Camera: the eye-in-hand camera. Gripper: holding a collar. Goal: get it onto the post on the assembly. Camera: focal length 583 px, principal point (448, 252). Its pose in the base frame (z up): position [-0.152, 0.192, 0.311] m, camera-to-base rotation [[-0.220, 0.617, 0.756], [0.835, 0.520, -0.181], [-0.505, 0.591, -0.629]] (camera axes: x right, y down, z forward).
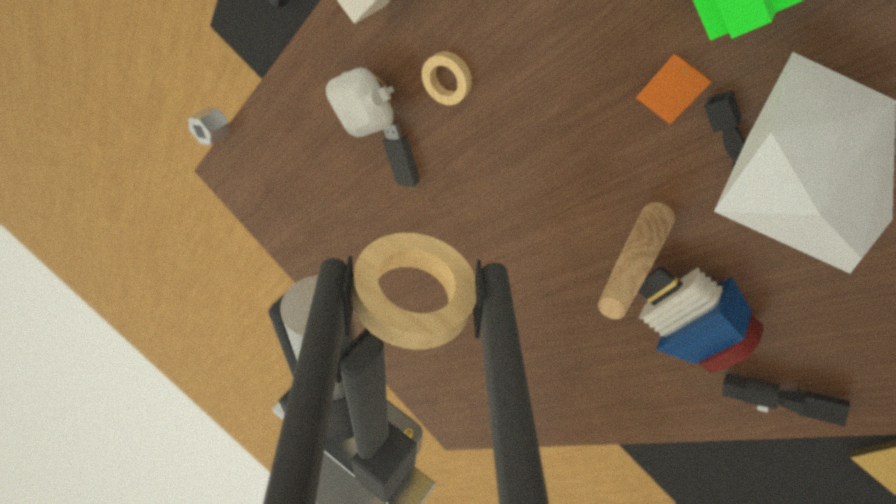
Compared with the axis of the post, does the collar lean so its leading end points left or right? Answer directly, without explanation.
left
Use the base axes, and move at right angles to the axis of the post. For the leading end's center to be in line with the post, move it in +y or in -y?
-y
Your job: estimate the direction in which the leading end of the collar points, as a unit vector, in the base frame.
[1.00, 0.00, 0.03]
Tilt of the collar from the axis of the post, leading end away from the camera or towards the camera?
towards
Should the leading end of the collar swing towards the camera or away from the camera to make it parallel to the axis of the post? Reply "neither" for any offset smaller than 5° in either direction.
neither
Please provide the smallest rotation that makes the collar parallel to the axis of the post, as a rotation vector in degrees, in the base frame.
[0, 10, 6]
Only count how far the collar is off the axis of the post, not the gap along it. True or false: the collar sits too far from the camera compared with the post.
False
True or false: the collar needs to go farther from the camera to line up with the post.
True
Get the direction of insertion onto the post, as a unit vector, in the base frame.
[0.98, 0.10, -0.14]
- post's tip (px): (316, 305)
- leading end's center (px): (411, 297)
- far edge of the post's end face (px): (314, 275)
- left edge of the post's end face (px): (280, 309)
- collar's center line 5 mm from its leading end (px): (415, 286)
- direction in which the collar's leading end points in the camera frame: [-0.24, 0.63, 0.73]
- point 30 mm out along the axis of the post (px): (301, 243)
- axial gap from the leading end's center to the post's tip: 8.8 mm
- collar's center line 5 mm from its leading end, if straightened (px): (411, 287)
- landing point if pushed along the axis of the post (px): (411, 312)
